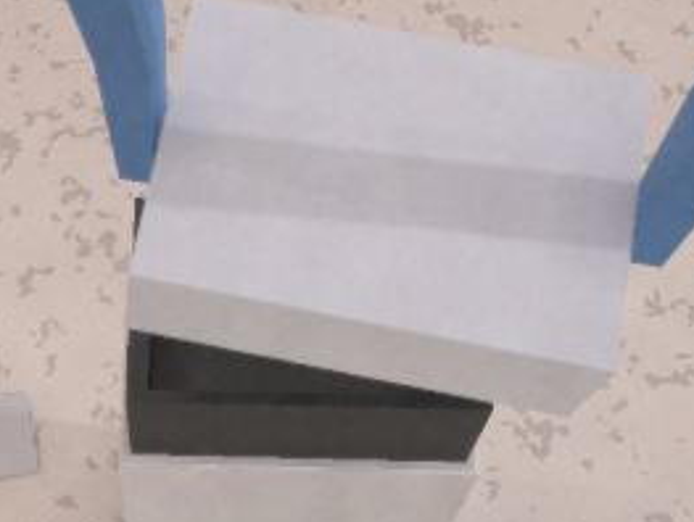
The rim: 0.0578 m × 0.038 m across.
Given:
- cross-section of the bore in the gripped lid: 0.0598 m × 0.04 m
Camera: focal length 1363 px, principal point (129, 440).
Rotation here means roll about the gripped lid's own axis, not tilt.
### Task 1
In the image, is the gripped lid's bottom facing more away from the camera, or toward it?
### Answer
away
